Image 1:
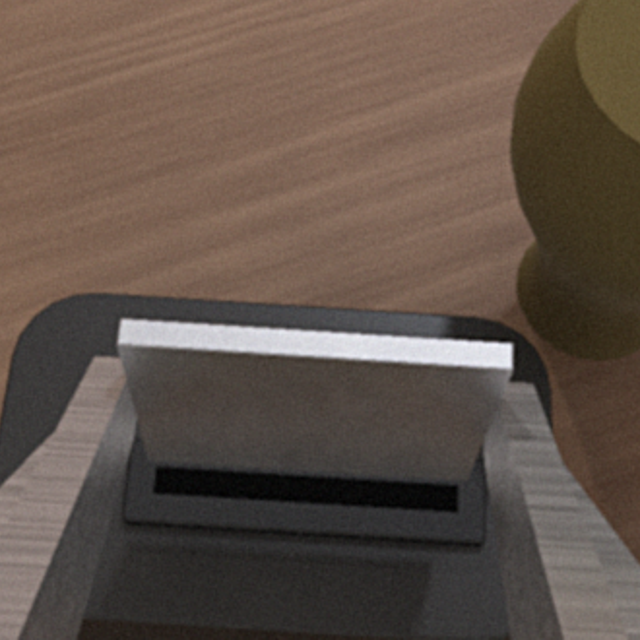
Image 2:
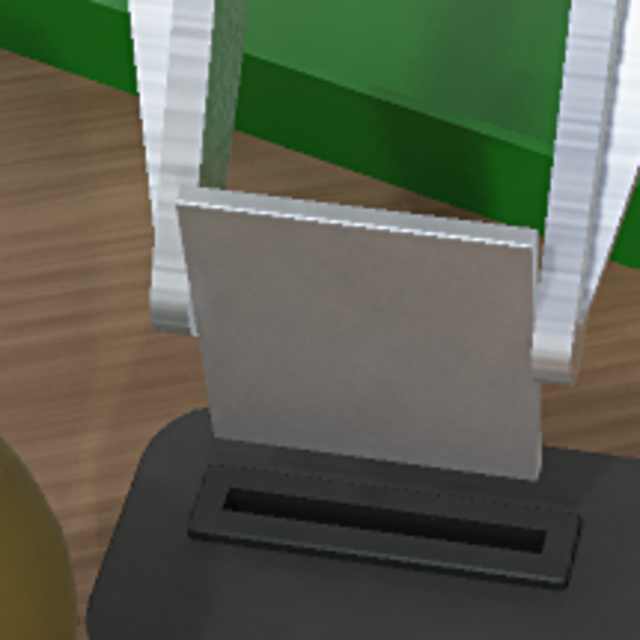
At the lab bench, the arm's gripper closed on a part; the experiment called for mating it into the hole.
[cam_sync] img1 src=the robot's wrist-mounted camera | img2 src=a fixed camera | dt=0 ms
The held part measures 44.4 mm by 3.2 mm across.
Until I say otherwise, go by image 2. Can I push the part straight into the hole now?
Yes. It's lined up and straight, so slide it straight in.
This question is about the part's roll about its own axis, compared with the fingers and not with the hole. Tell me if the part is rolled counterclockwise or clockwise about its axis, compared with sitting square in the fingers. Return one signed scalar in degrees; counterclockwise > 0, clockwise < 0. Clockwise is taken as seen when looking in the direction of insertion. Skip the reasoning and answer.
0.0
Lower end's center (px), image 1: (308, 460)
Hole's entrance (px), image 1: (306, 489)
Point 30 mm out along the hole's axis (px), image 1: (310, 423)
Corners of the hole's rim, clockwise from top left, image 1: (155, 466), (458, 485), (458, 513), (152, 493)
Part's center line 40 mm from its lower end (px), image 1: (315, 353)
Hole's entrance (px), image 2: (384, 520)
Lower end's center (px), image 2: (377, 451)
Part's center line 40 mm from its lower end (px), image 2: (356, 233)
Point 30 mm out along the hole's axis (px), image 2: (369, 371)
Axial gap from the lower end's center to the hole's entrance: 14.4 mm
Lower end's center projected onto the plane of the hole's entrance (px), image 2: (384, 520)
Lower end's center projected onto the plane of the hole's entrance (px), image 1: (306, 489)
